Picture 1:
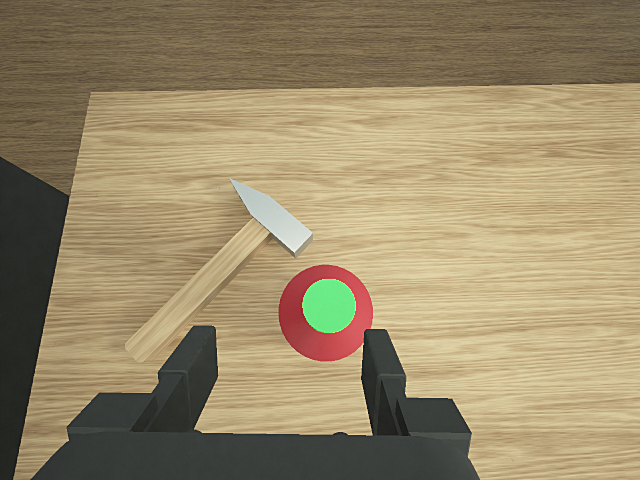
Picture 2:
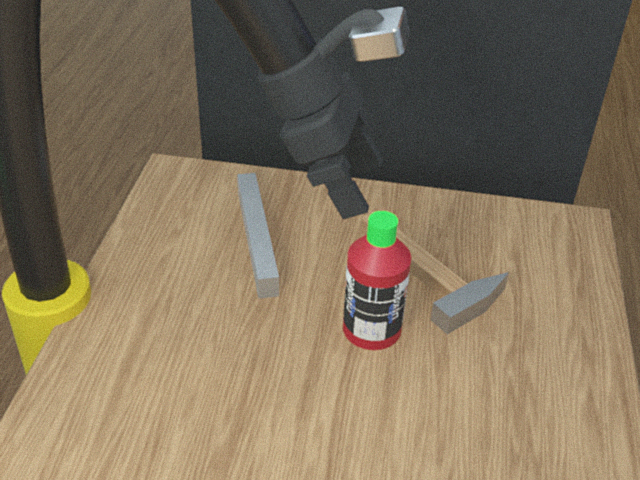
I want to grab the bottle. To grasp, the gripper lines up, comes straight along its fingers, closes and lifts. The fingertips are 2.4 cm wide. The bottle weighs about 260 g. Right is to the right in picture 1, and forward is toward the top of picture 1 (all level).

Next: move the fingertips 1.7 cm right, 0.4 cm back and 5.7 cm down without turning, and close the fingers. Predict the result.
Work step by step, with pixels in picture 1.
Open fingertips: [271, 353] and [376, 355]
Their height above the table: 10.9 cm
Way in: clear.
The fingers overlap it by 0.4 cm from their tips.
They meet a corner or a slope.
That's too steep for friction to hold.
Answer: It slips out as the fingers close.

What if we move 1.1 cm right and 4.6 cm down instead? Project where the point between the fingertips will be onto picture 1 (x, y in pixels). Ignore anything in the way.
[313, 349]

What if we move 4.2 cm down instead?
[295, 349]

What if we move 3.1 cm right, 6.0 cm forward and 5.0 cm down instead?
[344, 251]

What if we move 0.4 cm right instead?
[298, 353]
